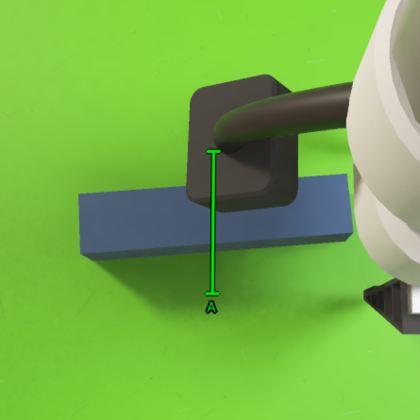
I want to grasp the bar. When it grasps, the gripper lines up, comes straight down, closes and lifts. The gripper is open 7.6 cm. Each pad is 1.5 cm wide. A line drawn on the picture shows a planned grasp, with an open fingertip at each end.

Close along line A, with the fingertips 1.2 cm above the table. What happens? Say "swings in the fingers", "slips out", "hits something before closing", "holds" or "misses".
holds
